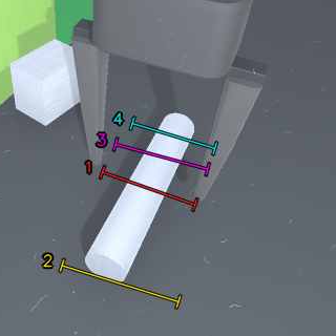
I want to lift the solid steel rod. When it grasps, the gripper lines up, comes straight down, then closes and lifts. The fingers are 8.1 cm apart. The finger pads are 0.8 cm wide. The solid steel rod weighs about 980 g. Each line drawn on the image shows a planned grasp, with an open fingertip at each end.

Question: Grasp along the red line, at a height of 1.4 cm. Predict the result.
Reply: It's held firmly, and lifts cleanly.
